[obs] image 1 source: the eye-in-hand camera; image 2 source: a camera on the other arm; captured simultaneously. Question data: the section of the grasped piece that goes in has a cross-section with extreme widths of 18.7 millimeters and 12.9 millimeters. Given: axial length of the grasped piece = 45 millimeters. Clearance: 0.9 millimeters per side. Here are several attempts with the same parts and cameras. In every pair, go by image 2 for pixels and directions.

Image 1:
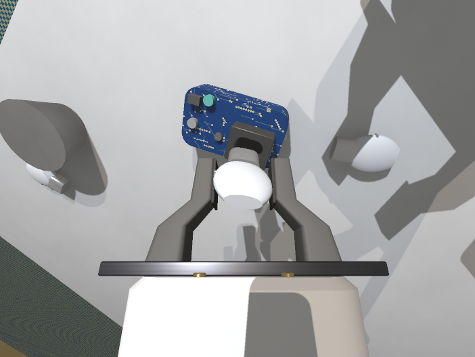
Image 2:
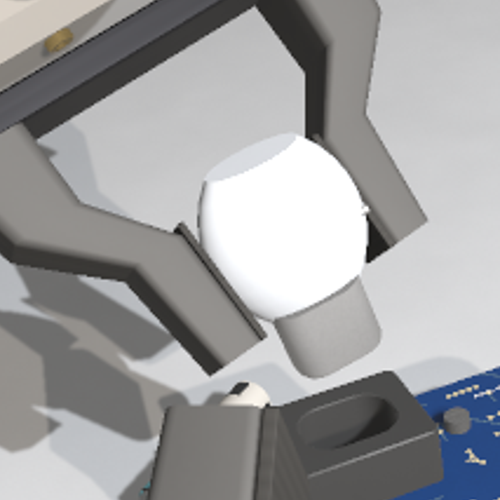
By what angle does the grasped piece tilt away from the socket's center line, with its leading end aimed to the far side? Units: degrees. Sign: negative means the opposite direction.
3
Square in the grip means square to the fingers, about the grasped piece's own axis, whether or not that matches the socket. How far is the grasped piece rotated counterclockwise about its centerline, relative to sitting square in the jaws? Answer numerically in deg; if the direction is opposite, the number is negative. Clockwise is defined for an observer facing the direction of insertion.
-12
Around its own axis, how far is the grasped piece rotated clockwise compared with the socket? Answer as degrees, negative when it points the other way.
-1
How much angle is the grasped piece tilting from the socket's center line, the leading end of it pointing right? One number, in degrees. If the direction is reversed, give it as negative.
12
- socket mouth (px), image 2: [347, 420]
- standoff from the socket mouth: 19.8 mm

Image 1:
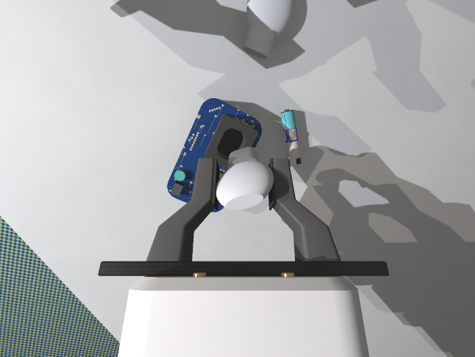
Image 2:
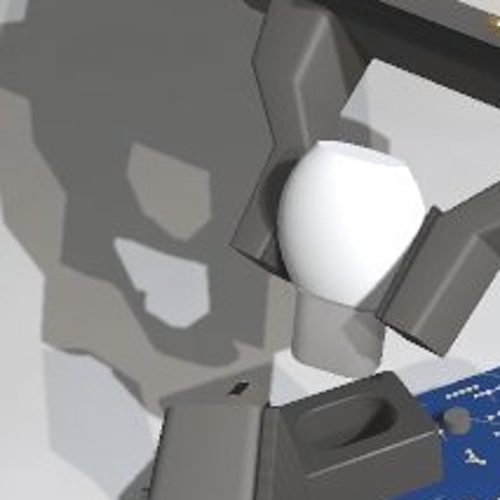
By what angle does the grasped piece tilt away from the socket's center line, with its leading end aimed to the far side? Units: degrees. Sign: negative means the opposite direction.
-6
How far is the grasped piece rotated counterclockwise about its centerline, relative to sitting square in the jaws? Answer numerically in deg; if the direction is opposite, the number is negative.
18
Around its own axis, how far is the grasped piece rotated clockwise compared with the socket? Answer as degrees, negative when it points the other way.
44
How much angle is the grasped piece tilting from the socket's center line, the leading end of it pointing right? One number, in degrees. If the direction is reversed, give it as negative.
-15
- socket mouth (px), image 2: [347, 420]
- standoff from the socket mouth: 9.0 mm

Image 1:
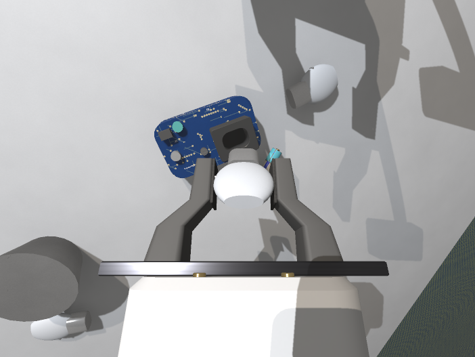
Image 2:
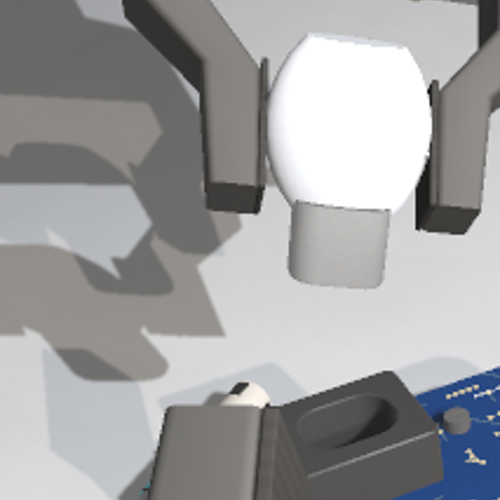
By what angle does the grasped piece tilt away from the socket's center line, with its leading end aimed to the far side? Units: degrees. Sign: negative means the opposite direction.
-12
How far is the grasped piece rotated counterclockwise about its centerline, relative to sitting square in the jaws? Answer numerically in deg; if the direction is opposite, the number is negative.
0
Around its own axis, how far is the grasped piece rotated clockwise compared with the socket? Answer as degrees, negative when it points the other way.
16
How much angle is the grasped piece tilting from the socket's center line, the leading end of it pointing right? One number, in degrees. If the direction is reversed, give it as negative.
-14
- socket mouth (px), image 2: [347, 420]
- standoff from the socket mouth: 31.9 mm

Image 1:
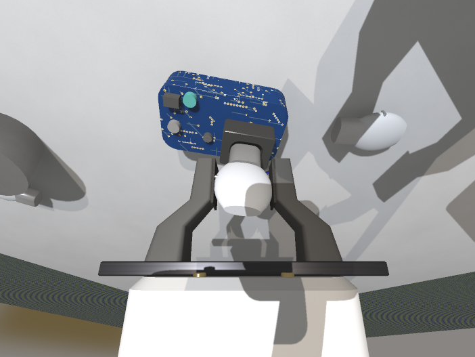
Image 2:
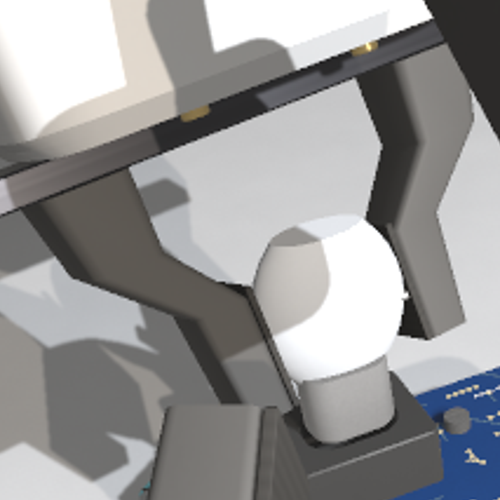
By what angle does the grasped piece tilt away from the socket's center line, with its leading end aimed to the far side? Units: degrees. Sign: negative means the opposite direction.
0
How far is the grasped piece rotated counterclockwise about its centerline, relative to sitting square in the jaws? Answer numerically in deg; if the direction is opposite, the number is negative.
-10
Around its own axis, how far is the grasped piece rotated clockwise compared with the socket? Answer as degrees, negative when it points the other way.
0
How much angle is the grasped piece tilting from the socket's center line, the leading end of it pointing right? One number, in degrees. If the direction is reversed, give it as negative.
0
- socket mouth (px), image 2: [347, 420]
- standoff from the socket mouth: 0.2 mm
